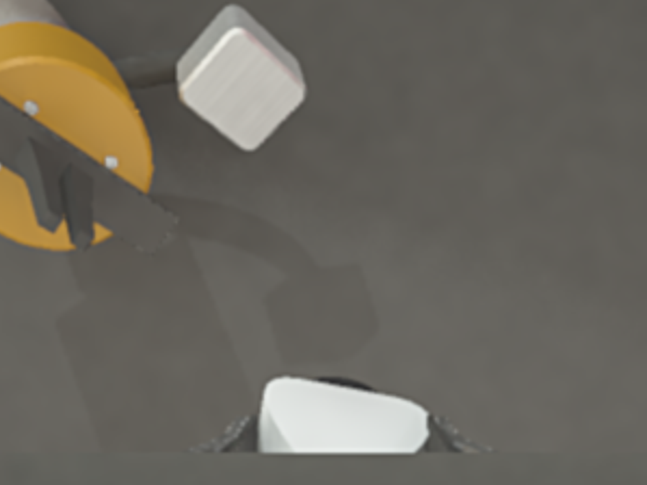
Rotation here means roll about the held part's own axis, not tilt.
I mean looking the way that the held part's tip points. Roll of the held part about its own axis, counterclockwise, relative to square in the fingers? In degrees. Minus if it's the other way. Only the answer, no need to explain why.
-11
